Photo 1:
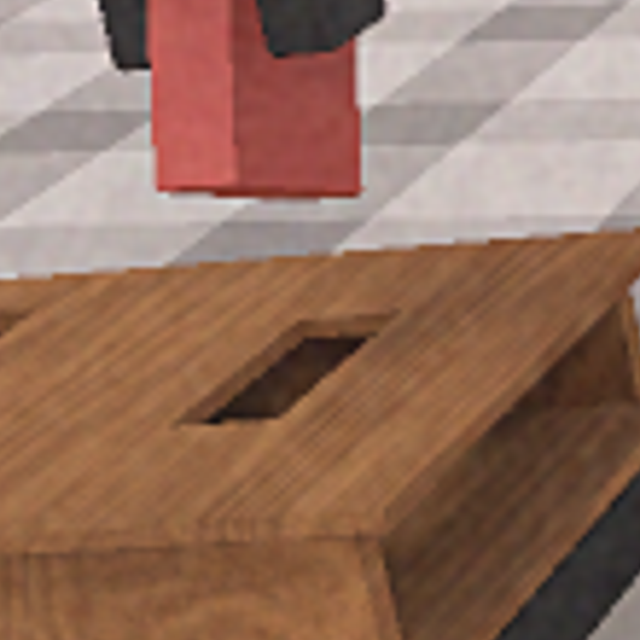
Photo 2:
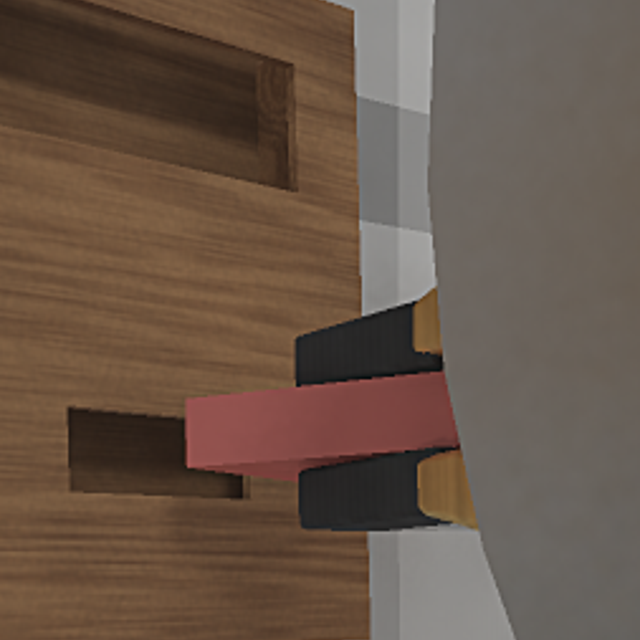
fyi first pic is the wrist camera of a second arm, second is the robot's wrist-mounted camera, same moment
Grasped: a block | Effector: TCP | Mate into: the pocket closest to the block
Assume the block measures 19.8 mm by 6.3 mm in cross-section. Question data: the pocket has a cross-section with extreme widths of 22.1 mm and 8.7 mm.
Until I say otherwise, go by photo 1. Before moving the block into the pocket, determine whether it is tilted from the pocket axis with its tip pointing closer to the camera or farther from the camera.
Closer
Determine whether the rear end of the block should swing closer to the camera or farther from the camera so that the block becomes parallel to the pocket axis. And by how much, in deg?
18° closer
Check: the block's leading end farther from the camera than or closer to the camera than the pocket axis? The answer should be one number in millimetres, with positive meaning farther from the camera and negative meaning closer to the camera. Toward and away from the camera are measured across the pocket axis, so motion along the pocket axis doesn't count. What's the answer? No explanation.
+1
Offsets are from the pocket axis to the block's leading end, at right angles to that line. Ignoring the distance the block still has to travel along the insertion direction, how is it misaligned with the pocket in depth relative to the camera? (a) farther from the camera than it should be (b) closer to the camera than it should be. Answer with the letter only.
a
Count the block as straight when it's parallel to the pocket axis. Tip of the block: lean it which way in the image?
Right
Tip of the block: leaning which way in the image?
Left
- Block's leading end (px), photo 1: x=262, y=194
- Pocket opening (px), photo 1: x=289, y=367
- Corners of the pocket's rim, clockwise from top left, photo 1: x=167, y=427, x=299, y=319, x=401, y=311, x=277, y=419
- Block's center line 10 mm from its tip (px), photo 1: x=257, y=60
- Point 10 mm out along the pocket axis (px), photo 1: x=259, y=241
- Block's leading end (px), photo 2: x=245, y=443
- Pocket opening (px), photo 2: x=163, y=455
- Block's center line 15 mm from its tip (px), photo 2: x=377, y=432
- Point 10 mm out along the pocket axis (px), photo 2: x=215, y=444
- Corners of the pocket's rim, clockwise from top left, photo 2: x=67, y=405, x=248, y=421, x=251, y=499, x=69, y=492
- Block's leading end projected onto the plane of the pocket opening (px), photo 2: x=176, y=458
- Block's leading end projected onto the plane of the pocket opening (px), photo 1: x=300, y=359
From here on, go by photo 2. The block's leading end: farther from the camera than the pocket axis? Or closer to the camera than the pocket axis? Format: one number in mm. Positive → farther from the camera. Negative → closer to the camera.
+1
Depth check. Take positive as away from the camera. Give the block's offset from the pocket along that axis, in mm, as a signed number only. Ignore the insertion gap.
+1
